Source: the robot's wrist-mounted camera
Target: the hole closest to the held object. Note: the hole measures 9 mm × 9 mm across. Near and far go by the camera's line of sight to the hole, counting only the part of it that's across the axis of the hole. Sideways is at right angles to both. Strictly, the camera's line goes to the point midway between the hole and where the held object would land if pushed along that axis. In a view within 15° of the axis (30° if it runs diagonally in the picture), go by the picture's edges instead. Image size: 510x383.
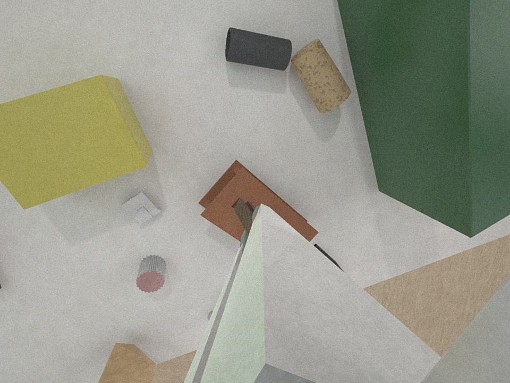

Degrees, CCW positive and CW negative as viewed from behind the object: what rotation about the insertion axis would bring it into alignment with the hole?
-17°

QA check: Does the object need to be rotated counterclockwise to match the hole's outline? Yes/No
No

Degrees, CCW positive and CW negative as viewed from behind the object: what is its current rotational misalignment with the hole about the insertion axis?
17°

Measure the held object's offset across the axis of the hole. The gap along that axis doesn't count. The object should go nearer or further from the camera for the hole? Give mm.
Further, 6 mm.

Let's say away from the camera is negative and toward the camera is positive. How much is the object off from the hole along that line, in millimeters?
+6 mm
